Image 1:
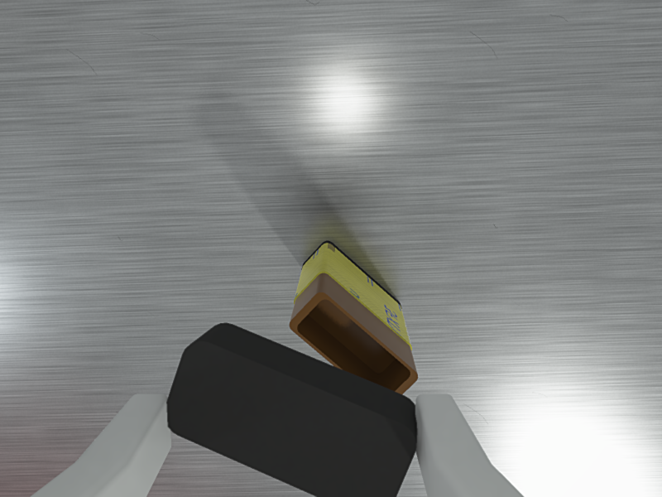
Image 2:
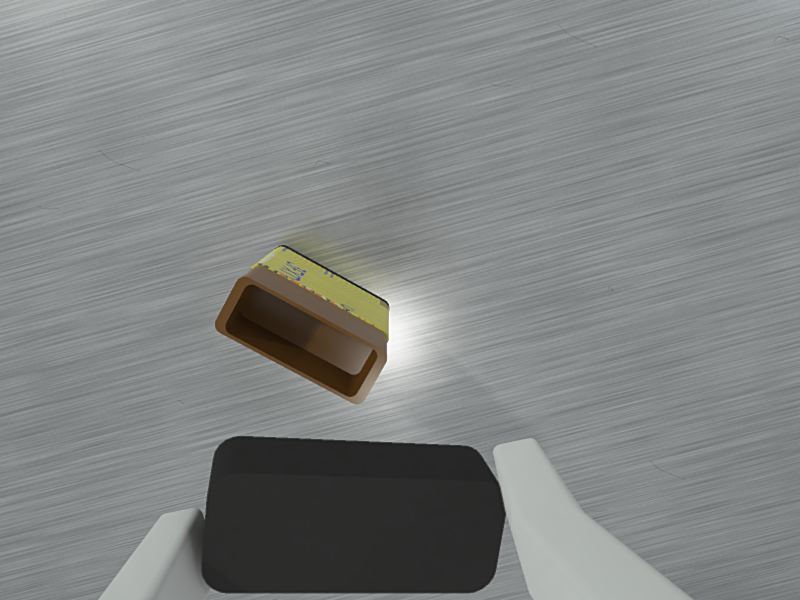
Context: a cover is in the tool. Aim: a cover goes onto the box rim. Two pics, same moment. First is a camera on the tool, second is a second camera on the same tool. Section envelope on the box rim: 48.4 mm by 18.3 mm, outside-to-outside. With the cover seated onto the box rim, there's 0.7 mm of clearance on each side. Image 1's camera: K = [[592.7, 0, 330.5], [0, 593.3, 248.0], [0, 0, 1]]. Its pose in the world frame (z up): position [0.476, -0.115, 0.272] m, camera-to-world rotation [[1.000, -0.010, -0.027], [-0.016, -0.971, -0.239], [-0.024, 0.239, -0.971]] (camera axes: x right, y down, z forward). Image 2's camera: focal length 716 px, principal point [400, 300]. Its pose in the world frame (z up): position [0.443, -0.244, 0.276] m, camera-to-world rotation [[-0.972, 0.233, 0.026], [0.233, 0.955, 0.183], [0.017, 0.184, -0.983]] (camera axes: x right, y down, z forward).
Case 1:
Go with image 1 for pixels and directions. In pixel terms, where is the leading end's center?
[301, 401]
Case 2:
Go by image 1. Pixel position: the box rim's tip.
[354, 351]
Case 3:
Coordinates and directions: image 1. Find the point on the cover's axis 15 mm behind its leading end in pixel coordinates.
[285, 429]
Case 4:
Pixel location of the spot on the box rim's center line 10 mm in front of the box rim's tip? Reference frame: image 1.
[354, 363]
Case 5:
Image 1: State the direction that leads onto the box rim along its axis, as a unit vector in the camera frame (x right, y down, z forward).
[0.02, -0.24, 0.97]
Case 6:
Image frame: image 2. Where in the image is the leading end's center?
[349, 493]
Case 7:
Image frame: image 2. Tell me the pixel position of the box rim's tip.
[301, 341]
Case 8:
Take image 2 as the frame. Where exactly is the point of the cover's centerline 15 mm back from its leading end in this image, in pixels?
[359, 536]
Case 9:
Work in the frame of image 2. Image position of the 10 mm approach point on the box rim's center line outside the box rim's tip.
[297, 350]
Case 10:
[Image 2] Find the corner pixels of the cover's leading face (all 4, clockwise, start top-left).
[214, 433], [487, 445], [470, 547], [206, 544]
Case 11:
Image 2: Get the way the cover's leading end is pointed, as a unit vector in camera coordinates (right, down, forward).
[-0.18, -0.24, 0.95]
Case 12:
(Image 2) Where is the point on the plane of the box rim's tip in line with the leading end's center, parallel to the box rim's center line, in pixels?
[361, 387]
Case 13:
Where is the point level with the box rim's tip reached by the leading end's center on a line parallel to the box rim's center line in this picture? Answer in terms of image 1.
[315, 305]
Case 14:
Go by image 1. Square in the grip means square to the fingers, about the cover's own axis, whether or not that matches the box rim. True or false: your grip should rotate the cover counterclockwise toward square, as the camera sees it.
True
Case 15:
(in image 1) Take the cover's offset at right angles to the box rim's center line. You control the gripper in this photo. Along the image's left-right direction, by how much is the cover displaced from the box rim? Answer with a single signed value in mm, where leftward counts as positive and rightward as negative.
+14.4 mm
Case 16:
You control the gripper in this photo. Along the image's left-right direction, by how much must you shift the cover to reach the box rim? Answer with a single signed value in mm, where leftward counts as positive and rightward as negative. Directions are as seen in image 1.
-14.4 mm
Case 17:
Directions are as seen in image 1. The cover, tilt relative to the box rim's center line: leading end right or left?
right
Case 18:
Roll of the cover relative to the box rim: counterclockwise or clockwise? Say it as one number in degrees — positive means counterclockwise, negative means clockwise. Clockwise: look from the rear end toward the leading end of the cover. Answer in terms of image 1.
22.4
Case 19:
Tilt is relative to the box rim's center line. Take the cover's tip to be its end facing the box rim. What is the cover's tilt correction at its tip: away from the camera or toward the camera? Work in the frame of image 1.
The tip needs 5.2° toward the camera.
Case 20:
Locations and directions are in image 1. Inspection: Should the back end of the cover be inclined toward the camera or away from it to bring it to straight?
The back end should be inclined 5.2° away from the camera.
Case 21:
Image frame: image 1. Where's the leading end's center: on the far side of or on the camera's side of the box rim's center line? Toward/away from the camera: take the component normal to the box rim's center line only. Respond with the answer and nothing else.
camera's side
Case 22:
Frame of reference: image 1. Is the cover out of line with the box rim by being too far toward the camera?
Yes
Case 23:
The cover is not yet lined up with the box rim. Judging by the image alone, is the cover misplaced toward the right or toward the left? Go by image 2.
Toward the right
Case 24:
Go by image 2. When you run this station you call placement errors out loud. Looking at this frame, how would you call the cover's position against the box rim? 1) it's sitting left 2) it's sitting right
2
